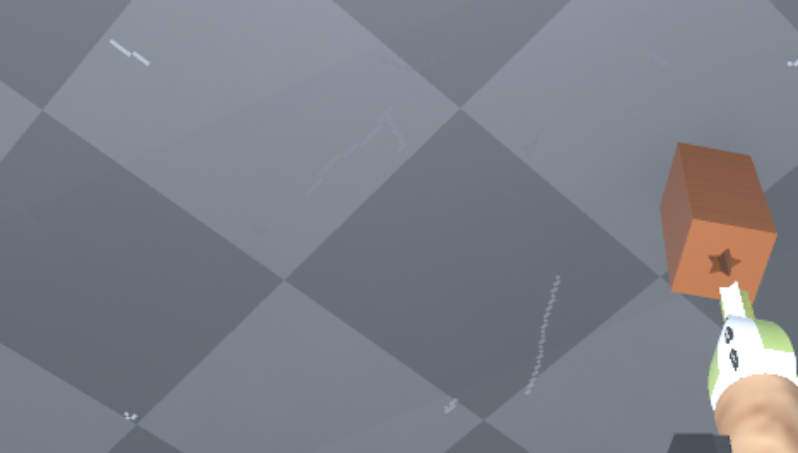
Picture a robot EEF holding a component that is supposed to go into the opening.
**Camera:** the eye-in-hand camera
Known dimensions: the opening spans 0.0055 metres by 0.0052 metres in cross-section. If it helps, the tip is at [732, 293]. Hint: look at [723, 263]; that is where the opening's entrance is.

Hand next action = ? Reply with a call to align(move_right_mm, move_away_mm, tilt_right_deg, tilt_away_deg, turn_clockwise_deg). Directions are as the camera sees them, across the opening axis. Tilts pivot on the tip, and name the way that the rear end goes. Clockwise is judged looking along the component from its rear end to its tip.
align(-0.3, 0.0, 0, 0, 0)
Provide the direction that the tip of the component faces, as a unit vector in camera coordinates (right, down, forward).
[-0.02, -0.44, 0.90]
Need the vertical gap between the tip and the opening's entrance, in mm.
7.7 mm
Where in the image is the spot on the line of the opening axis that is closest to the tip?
[730, 293]
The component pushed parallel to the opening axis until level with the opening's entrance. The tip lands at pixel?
[725, 262]
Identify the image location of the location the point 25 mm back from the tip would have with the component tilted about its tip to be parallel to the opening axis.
[761, 417]
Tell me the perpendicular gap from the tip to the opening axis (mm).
0.3 mm
